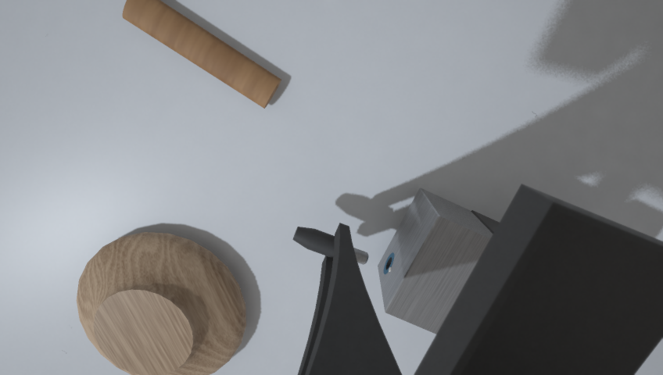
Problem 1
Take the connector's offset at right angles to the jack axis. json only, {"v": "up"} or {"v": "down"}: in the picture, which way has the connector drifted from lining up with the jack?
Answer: {"v": "down"}
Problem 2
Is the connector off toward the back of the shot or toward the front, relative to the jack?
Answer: Toward the front
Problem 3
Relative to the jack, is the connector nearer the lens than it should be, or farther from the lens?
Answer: Nearer
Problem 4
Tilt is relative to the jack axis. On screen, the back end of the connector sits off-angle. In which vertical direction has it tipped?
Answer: Down
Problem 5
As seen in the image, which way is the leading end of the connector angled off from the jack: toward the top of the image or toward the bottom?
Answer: top
